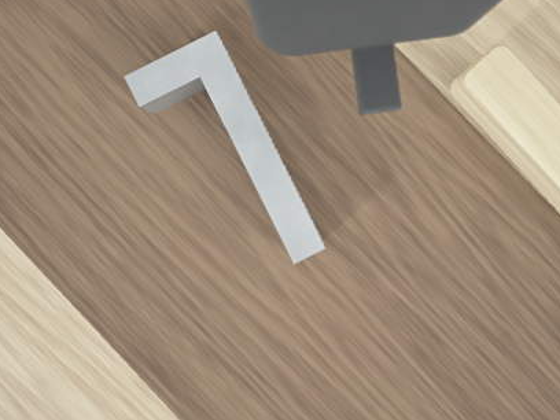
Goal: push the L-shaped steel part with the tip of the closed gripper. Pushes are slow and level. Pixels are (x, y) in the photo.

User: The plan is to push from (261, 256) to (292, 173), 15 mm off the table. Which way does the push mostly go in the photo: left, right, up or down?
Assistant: up

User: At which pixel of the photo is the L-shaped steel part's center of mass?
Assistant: (237, 133)

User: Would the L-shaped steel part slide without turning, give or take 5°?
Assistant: No.
